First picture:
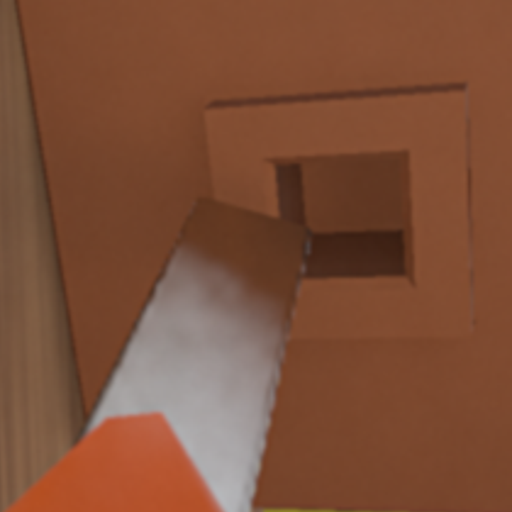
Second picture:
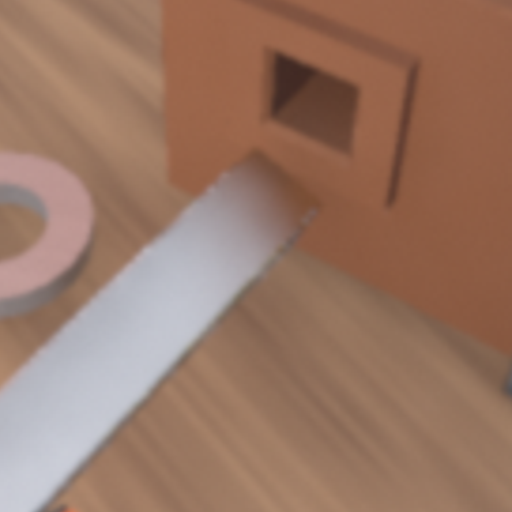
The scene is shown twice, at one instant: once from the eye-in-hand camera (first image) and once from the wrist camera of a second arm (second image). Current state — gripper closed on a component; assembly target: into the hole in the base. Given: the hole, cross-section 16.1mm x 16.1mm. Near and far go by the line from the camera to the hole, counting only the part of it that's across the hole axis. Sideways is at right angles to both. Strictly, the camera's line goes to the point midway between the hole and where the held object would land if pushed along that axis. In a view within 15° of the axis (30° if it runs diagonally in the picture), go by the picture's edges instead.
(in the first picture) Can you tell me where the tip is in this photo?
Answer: (238, 266)

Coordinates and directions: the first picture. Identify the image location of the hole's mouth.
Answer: (338, 224)

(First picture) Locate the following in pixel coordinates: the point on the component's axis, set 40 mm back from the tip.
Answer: (188, 408)

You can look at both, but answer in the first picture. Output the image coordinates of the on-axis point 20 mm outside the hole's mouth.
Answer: (315, 280)

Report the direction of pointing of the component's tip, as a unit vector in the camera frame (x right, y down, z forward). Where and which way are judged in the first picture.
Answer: [0.22, -0.43, 0.87]

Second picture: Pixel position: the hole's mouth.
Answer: (309, 108)

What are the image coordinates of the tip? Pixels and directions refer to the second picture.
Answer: (271, 198)

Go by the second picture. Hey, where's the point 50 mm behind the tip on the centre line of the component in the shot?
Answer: (83, 391)

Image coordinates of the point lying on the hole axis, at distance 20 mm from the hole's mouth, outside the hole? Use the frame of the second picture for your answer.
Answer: (243, 178)

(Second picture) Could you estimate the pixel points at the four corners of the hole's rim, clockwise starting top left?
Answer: (270, 53), (356, 90), (346, 161), (266, 124)

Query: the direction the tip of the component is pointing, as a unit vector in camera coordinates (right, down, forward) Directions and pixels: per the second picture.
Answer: [0.55, -0.61, 0.57]

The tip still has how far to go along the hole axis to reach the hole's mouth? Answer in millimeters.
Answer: 12.3 mm

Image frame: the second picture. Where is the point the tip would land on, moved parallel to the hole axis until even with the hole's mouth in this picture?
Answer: (309, 156)

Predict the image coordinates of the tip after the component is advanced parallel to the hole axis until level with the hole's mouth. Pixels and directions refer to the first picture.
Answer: (257, 233)

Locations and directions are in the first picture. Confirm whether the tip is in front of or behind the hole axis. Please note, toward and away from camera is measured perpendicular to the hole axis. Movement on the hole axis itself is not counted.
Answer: behind

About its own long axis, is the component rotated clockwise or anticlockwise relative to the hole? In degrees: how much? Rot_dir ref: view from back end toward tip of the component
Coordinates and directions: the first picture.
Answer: clockwise, 21 degrees

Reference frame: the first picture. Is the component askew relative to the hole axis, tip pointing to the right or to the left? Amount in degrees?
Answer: left, 4 degrees

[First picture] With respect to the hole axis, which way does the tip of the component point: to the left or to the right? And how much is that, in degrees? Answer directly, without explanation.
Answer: left, 4 degrees

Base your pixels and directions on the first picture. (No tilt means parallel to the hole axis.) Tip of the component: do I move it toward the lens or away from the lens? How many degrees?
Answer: Toward the lens, 3°

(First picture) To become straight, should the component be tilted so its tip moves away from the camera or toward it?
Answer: It should be tilted so its tip moves toward the camera.
